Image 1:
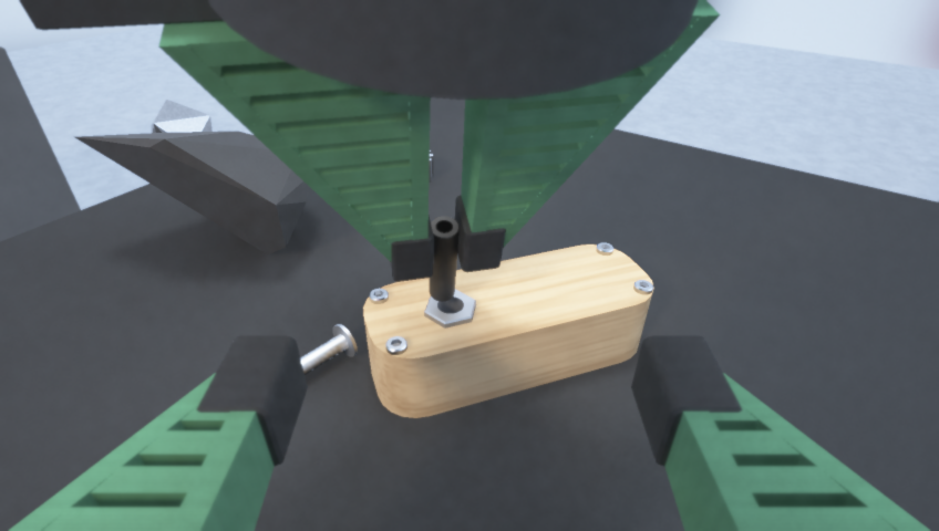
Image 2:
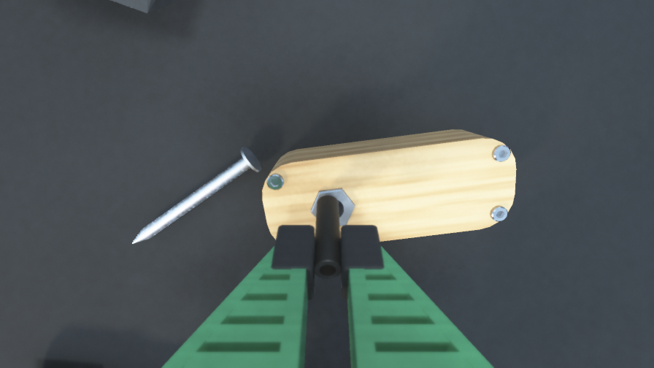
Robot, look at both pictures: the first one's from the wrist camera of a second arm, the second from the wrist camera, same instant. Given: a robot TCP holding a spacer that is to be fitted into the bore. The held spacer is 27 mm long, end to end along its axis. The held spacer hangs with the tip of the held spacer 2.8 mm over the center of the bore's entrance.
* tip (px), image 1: (442, 291)
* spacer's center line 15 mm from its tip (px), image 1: (443, 257)
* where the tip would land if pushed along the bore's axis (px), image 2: (327, 201)
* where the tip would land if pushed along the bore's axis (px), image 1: (442, 298)
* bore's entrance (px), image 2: (332, 209)
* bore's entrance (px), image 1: (450, 304)
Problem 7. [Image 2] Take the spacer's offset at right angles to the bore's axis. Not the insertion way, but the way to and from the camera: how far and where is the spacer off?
3.1 mm too close to the camera
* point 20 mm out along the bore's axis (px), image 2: (335, 237)
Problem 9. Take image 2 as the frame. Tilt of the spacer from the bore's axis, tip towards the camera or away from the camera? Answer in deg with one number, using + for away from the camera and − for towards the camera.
-17
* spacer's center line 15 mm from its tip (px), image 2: (327, 237)
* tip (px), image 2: (327, 204)
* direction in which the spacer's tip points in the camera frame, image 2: [0.00, -0.57, 0.82]
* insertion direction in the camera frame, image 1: [-0.01, 0.81, 0.58]
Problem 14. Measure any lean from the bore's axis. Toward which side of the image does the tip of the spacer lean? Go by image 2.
Right
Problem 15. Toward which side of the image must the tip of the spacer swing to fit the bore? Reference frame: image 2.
Left
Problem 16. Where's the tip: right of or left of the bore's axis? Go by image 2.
left
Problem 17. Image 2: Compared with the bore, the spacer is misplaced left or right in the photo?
Left
